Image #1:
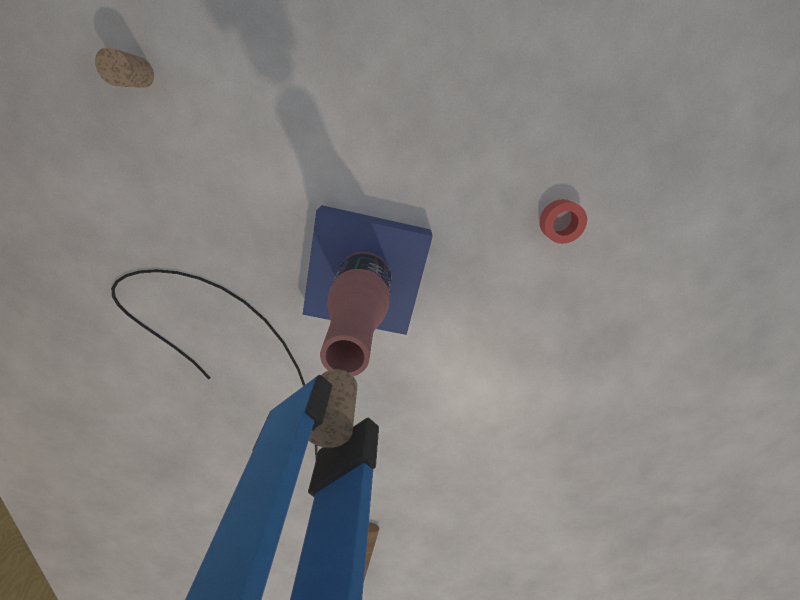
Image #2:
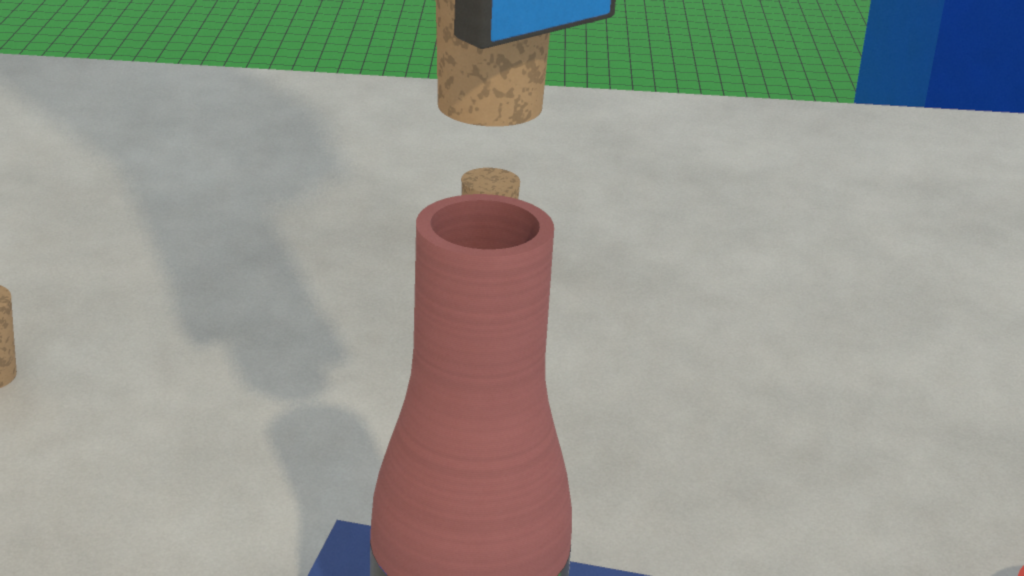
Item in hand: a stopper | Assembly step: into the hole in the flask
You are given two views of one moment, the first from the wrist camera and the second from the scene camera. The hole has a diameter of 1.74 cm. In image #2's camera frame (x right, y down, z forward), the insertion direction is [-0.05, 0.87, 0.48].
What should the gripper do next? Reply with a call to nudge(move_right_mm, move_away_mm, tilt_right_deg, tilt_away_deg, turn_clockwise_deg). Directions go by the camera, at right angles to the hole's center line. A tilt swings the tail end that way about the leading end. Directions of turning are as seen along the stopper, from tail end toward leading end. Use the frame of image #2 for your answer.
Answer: nudge(0.1, 0.1, 0, 0, 0)
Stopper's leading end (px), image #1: (337, 385)
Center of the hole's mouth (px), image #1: (344, 356)
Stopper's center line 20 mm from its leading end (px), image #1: (328, 422)
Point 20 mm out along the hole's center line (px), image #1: (337, 385)
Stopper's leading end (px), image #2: (489, 105)
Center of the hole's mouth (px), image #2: (485, 224)
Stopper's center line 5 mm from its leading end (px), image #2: (491, 75)
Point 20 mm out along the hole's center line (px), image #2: (490, 107)
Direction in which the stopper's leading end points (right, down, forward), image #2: [-0.05, 0.87, 0.48]
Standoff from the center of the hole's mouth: 20 mm
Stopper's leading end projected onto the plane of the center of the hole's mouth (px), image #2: (484, 224)
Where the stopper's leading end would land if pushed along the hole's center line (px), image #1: (344, 357)
